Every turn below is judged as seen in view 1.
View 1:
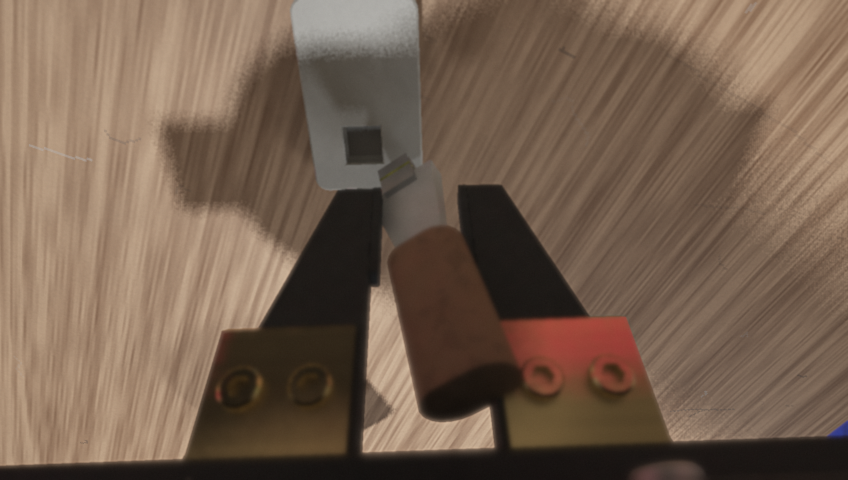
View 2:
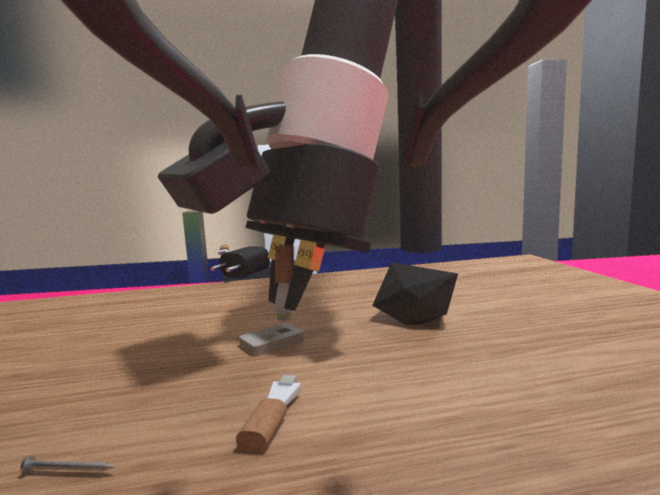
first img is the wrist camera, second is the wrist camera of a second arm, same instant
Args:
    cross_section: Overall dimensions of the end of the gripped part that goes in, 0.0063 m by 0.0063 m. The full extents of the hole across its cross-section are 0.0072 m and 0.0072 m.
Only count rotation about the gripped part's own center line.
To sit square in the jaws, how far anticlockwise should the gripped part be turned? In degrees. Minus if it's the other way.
-29
